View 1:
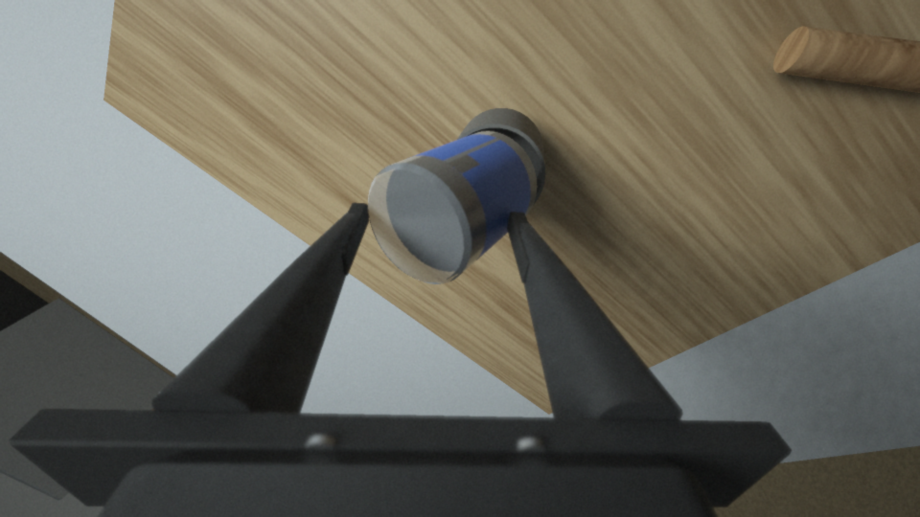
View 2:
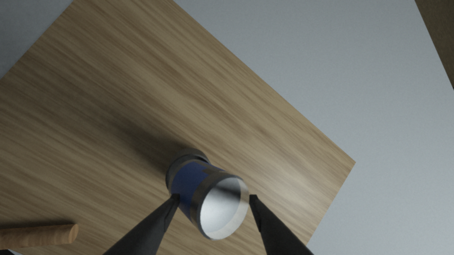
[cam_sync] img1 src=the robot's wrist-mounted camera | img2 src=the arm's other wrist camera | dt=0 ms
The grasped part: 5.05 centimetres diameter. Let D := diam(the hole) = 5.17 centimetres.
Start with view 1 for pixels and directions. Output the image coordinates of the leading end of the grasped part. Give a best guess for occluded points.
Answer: (492, 181)

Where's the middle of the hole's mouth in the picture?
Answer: (493, 176)

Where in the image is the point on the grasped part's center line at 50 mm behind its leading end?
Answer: (435, 215)

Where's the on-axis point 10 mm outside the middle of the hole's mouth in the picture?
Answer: (491, 183)

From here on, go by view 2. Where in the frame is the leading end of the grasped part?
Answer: (191, 182)

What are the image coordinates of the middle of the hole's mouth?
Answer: (190, 177)

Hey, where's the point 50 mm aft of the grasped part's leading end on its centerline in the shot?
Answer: (216, 200)

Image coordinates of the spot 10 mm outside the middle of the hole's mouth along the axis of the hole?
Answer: (191, 180)

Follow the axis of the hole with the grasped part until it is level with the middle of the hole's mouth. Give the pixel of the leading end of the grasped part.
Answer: (190, 179)

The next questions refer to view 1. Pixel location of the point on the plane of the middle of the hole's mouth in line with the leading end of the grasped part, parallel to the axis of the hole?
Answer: (494, 174)

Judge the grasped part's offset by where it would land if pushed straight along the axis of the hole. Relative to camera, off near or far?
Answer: Near

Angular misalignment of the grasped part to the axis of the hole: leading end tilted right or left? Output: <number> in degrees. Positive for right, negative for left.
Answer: +22
